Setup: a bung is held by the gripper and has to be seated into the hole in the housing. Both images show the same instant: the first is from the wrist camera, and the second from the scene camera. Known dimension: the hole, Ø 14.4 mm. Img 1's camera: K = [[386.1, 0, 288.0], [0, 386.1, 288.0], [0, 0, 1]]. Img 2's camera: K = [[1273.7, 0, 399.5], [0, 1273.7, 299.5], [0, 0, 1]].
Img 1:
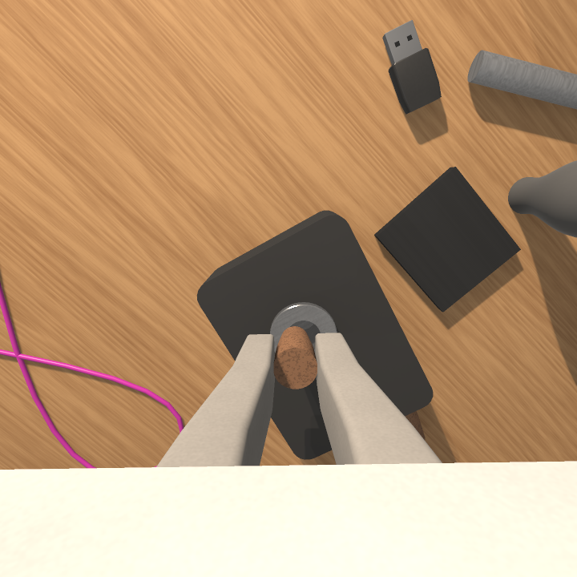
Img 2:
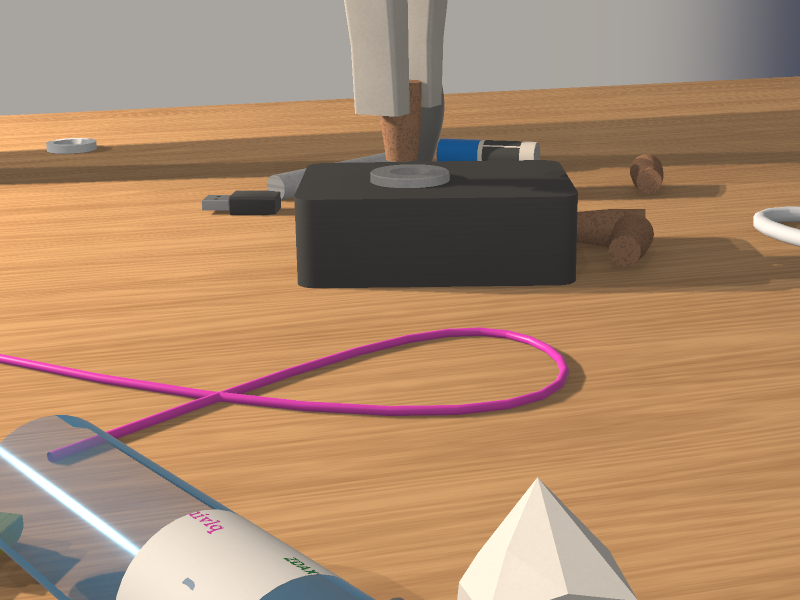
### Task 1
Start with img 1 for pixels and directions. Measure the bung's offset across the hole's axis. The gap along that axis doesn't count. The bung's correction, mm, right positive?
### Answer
3.7 mm
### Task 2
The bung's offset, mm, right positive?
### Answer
-3.7 mm
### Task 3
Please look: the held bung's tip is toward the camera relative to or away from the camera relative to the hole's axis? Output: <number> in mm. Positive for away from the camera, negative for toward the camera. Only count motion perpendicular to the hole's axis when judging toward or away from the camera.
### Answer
-1.1
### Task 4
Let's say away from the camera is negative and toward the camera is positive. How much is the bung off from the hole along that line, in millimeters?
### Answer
+1.1 mm
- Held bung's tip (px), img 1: [294, 339]
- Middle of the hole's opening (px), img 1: [303, 336]
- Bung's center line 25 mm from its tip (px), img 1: [295, 366]
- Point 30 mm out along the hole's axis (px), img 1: [306, 370]
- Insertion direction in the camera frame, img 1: [0.00, -0.26, 0.97]
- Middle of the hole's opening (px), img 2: [409, 171]
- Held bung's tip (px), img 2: [402, 159]
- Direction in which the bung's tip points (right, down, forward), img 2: [0.03, 0.96, 0.27]
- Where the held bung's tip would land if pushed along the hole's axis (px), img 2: [402, 172]
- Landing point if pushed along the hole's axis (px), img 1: [294, 334]
